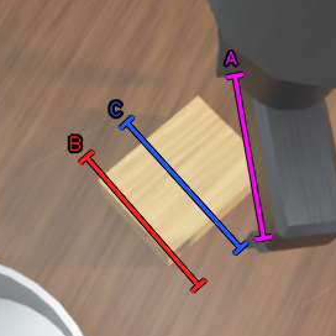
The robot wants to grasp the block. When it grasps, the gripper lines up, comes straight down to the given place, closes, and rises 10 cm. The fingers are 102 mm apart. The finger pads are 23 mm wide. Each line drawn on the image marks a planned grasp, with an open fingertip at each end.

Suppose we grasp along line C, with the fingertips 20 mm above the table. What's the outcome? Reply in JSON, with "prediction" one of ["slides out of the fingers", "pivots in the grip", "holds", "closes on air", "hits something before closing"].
{"prediction": "holds"}
